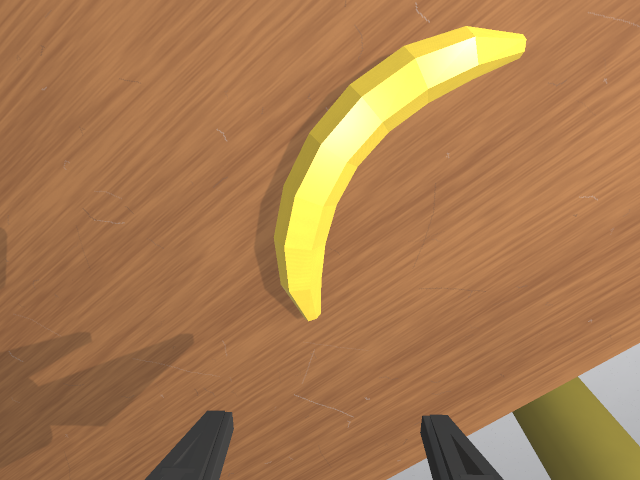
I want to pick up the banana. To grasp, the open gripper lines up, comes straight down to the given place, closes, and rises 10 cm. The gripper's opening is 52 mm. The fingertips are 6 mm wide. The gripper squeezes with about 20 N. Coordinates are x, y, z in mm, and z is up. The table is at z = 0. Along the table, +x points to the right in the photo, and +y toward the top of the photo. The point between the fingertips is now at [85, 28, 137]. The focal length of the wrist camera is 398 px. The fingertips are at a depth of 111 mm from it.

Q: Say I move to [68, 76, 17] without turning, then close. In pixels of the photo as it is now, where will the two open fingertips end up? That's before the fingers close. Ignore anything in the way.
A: [246, 171] and [346, 171]

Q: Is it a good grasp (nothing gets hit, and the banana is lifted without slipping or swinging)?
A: No.

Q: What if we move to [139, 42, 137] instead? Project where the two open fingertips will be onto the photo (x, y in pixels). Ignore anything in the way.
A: [435, 382] and [634, 386]
